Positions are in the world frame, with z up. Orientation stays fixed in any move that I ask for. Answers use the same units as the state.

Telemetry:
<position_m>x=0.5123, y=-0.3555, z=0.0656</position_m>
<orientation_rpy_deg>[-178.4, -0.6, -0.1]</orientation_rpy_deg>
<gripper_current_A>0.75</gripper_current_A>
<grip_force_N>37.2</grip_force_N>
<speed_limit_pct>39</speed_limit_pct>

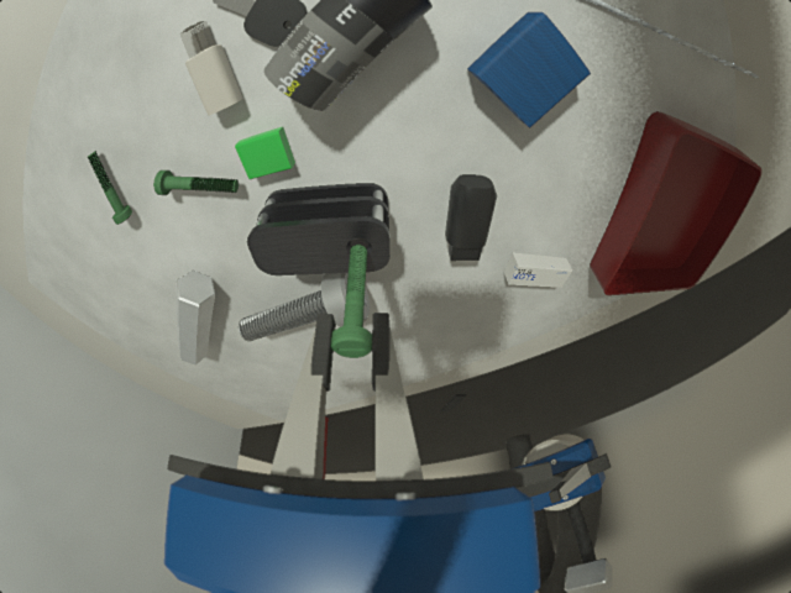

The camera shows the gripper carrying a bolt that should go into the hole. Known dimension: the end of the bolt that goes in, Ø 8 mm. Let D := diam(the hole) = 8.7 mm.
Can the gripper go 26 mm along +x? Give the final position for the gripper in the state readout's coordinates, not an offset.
x=0.5383, y=-0.3555, z=0.0656

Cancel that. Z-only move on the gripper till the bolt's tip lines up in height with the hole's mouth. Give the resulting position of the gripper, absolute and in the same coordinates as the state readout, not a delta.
x=0.5123, y=-0.3555, z=0.0627
